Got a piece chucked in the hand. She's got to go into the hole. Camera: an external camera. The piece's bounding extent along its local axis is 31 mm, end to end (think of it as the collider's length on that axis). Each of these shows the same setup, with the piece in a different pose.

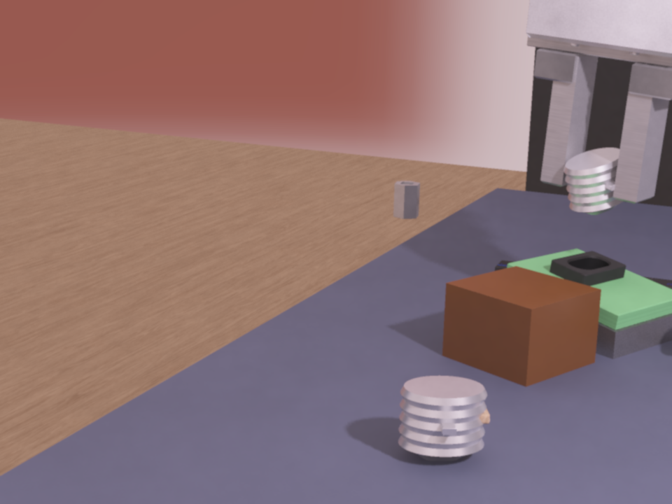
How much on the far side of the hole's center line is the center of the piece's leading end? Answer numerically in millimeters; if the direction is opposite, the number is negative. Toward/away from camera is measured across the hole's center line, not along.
7

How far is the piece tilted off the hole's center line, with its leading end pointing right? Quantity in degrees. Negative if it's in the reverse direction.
18

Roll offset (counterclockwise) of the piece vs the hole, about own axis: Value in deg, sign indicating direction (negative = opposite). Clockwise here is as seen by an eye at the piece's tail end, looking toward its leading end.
-18

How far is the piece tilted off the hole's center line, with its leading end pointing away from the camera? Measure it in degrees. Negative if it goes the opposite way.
10

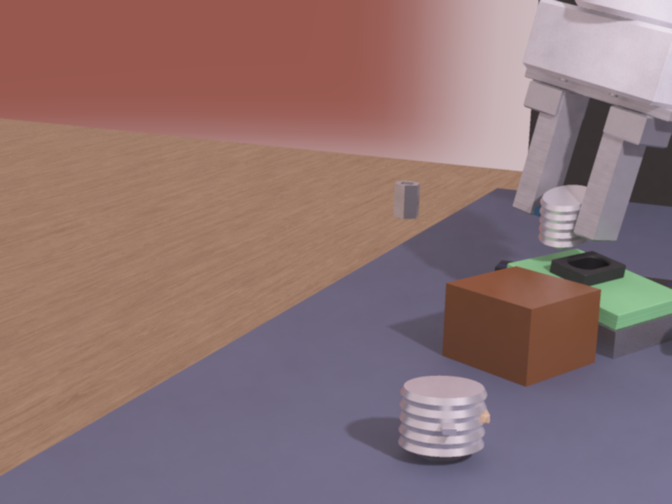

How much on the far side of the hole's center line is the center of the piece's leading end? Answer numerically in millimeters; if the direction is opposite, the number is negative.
11

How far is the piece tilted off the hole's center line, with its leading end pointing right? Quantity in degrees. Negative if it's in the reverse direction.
6

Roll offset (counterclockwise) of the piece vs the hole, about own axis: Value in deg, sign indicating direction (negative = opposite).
1

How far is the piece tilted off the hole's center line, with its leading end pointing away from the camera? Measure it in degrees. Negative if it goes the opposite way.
8

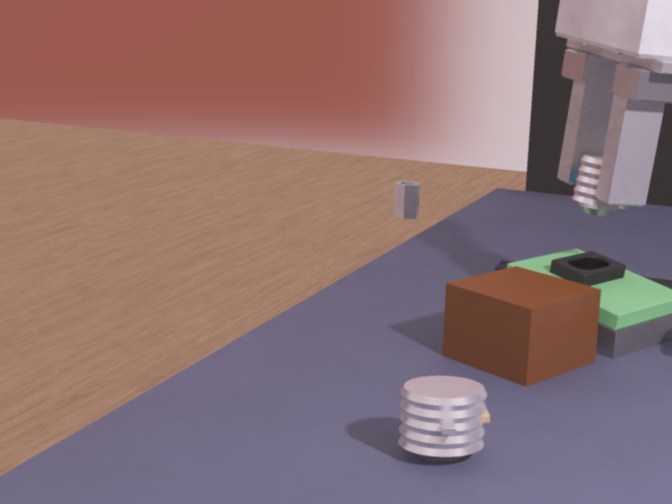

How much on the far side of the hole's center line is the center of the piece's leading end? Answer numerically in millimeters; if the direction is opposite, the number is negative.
2

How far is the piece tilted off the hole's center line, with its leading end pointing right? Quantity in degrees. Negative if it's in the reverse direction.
-2

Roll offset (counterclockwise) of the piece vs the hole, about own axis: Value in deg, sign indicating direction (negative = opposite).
-2

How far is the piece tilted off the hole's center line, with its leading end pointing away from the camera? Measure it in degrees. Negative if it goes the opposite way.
-11

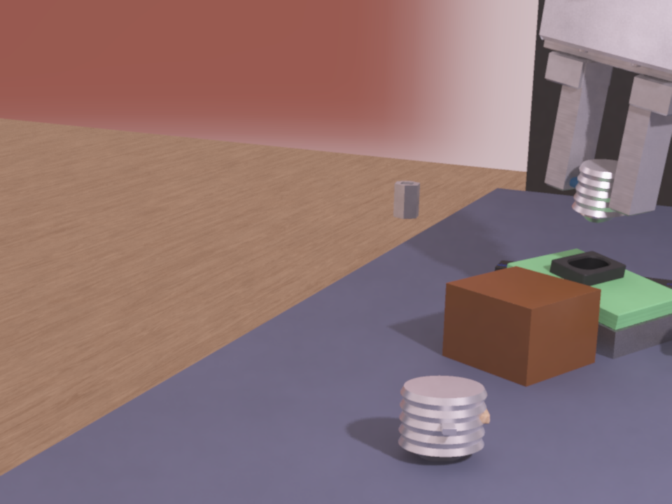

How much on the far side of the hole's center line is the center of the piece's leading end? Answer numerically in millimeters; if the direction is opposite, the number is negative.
0

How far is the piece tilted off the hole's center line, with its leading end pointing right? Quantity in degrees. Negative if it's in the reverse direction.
0

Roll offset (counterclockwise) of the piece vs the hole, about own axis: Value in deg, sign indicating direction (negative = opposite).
0

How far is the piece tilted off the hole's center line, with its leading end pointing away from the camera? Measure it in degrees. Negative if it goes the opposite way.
0

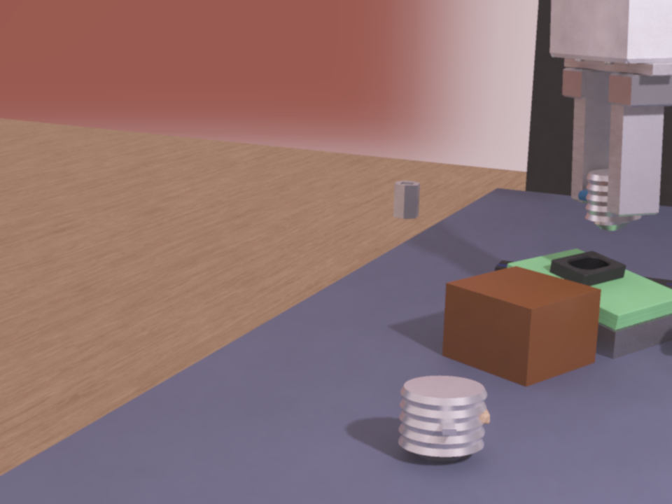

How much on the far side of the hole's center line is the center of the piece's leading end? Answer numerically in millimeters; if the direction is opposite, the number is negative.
-7

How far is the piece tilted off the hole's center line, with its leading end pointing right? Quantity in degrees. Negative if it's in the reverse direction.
9

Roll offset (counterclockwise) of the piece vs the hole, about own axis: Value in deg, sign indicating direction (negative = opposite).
4

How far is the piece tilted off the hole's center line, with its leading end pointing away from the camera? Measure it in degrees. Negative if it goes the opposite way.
-6

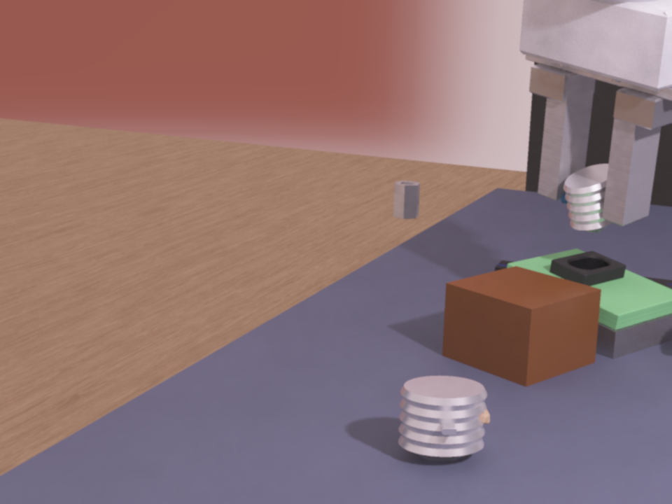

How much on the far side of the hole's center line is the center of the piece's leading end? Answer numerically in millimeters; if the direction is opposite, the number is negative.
2

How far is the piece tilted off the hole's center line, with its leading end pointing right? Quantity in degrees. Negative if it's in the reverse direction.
19

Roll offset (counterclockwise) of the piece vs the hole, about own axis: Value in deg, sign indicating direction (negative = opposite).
1

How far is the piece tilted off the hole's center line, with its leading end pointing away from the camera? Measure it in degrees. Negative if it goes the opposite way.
9

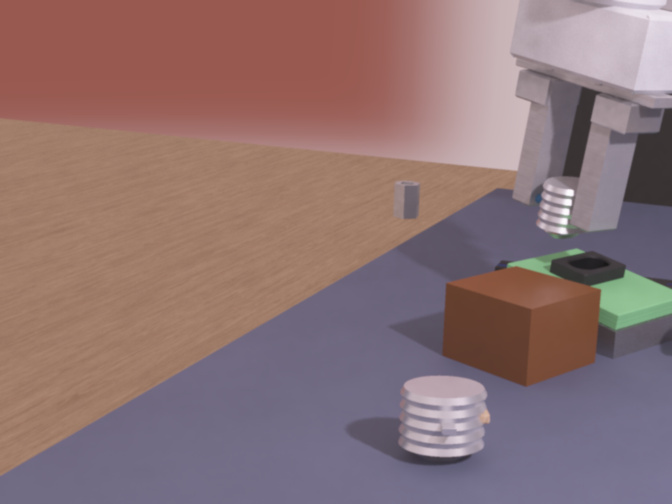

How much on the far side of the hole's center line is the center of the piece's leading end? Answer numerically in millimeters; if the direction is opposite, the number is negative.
1

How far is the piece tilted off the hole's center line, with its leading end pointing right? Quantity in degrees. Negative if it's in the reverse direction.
0

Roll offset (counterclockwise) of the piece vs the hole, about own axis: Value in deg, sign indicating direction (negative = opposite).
-4

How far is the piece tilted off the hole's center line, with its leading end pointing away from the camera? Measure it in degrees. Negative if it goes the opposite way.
0
